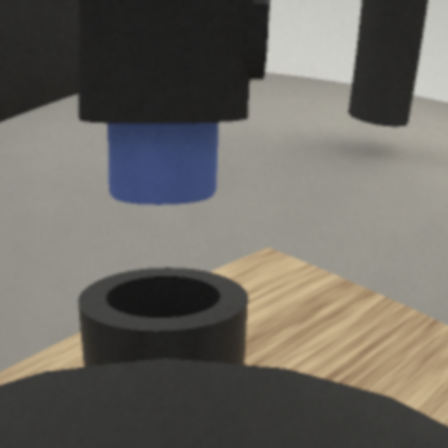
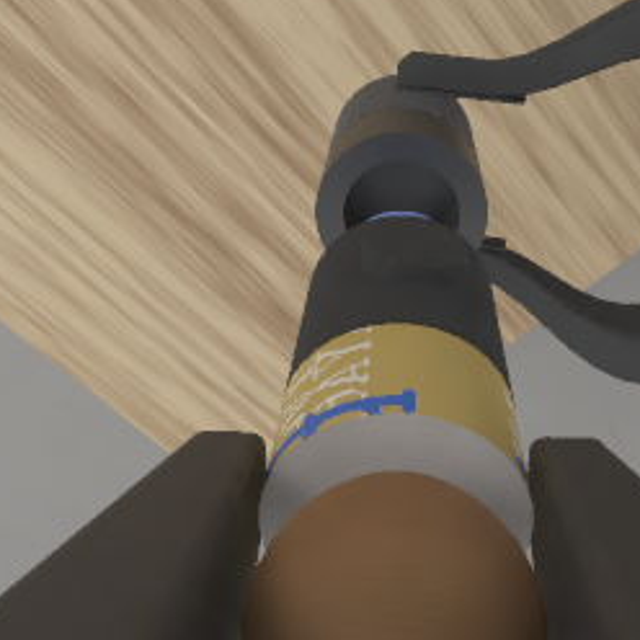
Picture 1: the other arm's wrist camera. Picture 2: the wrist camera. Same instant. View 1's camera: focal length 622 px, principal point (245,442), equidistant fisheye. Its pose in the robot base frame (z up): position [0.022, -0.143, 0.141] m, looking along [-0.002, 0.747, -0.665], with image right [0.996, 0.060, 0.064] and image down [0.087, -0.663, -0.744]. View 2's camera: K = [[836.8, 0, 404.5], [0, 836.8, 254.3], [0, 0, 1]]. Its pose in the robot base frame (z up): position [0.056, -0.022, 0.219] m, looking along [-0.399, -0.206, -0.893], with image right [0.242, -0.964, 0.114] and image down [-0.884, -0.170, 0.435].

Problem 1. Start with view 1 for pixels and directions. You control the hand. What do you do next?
It's lined up and straight, so guide it straight in.
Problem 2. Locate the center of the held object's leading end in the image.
(162,193)
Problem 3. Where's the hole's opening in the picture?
(163,295)
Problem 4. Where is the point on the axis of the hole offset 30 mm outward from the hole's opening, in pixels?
(163,120)
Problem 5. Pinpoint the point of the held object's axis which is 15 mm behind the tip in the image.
(163,102)
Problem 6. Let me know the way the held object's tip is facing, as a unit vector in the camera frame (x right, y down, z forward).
[-0.05, 0.82, 0.57]
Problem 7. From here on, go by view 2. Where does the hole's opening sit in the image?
(401,215)
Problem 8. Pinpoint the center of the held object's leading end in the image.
(400,262)
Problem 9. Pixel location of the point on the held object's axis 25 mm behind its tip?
(399,351)
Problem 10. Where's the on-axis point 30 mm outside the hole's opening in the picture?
(400,301)
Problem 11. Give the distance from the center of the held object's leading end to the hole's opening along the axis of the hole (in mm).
17.9
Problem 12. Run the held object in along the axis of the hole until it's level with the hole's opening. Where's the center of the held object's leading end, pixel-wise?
(401,215)
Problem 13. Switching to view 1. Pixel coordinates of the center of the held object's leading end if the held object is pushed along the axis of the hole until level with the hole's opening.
(163,295)
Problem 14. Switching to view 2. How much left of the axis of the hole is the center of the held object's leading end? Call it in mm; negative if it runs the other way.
0.0
